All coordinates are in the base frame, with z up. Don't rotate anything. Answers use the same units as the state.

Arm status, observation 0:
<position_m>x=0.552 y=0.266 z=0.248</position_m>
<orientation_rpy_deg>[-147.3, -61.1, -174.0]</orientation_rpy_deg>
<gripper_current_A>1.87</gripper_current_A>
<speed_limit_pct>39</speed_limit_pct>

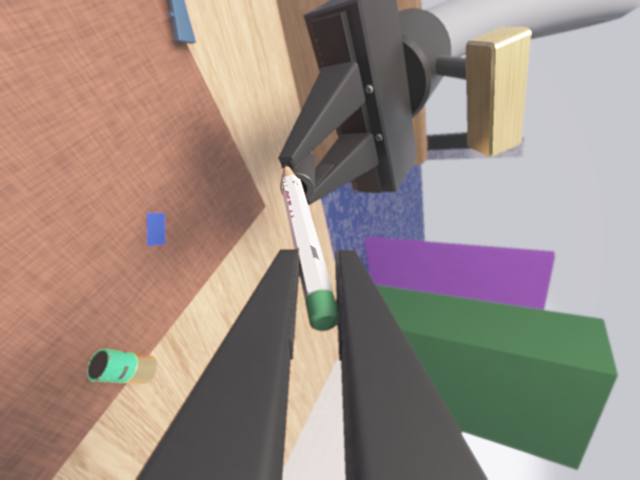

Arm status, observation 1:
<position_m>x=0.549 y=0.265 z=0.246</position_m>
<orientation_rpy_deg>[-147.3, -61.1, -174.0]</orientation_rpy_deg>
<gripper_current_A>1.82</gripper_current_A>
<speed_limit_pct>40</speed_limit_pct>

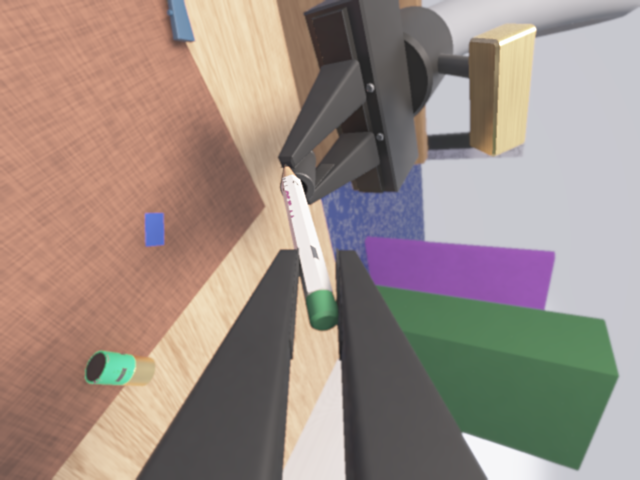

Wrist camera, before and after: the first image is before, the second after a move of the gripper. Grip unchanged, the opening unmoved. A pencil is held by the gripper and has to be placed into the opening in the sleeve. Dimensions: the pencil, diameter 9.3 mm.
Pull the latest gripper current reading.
1.82 A

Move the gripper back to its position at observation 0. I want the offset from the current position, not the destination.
x=0.003 y=0.001 z=0.002

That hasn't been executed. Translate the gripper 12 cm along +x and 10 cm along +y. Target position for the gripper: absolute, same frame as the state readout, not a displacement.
x=0.669 y=0.365 z=0.246
